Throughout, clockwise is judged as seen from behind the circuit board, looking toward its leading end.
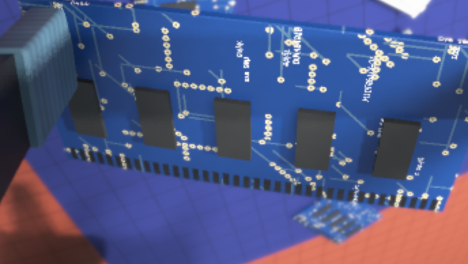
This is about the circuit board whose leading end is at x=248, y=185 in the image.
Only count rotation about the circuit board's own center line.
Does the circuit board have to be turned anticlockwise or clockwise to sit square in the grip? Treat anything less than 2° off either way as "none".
Anticlockwise

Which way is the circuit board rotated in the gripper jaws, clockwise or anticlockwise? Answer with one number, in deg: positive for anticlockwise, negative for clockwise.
-10
